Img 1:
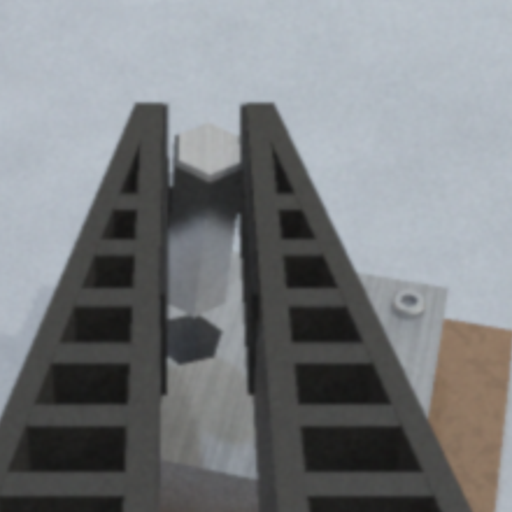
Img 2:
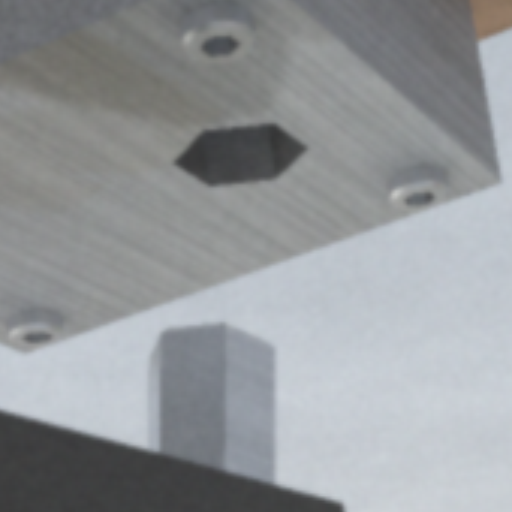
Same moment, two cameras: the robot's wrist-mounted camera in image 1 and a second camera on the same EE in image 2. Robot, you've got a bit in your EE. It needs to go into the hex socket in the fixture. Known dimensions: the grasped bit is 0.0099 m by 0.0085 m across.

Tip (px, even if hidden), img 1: [193, 290]
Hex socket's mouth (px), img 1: [188, 338]
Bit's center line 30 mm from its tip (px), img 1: [209, 148]
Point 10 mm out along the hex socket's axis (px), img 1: [187, 293]
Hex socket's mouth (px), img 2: [241, 155]
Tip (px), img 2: [211, 345]
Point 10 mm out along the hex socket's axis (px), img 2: [259, 276]
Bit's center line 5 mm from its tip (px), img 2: [210, 408]
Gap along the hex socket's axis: 16 mm
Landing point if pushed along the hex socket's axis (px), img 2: [181, 142]
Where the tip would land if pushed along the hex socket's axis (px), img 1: [195, 365]
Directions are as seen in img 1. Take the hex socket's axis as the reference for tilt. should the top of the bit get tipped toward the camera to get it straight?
no
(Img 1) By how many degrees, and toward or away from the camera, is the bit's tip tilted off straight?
8 degrees, away from the camera.
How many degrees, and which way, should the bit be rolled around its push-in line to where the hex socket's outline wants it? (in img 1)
15° clockwise.
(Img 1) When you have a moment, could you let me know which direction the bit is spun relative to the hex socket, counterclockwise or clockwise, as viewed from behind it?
Counterclockwise
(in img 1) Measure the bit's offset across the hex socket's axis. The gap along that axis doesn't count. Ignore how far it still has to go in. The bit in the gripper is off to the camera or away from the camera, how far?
To the camera, 5 mm.
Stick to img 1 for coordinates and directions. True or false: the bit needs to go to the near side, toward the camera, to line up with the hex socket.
False
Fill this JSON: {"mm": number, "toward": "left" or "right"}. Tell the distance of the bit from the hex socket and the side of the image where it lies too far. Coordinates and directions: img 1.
{"mm": 1, "toward": "right"}
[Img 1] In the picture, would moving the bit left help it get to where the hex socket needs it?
Yes
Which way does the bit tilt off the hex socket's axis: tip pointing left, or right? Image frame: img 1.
Left
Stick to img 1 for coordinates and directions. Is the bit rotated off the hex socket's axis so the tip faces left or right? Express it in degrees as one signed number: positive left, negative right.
4
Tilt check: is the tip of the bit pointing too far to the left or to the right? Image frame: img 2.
right
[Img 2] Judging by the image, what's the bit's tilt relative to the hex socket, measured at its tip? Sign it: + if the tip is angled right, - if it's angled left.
9°
